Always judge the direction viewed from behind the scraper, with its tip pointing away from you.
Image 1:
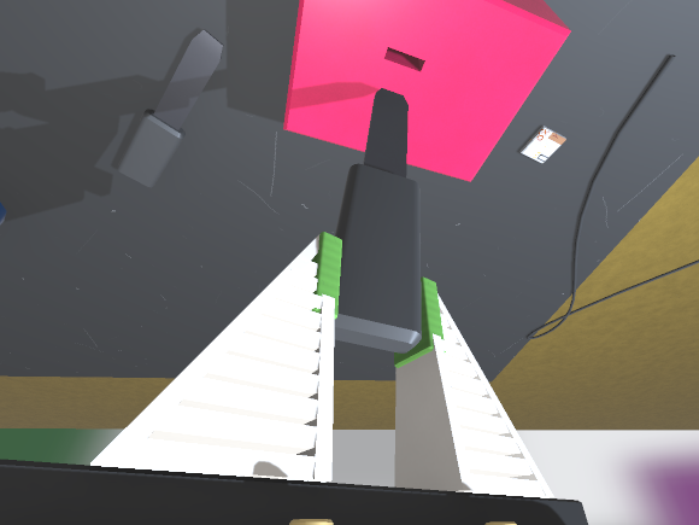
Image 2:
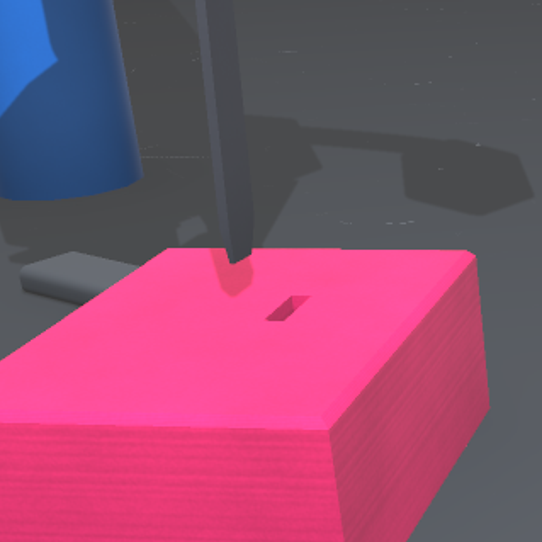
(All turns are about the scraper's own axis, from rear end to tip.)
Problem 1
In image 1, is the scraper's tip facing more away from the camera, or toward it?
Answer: Away
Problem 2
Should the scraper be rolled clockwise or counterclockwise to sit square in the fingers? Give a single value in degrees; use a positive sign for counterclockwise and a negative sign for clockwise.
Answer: -18.7
